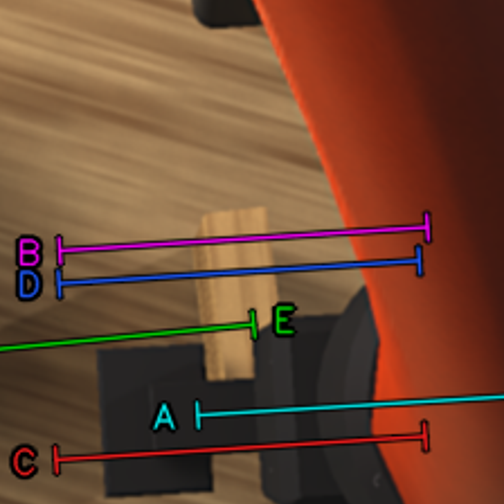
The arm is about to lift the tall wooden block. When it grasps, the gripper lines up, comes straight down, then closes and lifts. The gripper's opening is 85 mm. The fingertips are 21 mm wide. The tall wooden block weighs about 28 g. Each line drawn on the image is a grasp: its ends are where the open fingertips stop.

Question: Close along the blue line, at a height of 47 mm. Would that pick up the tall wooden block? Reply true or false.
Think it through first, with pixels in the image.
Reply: Open fingertips: (59, 283) and (419, 260)
Way in: clear.
The fingers overlap it by 29 mm from their tips.
Width at the pads: 13 mm
Once gripped, the pads press on it head-on.
Weight: about 28 g
Center of mass: (237, 321), 11 mm horizontally from the middle of where it's gripped
The pads can hold that.
Answer: true
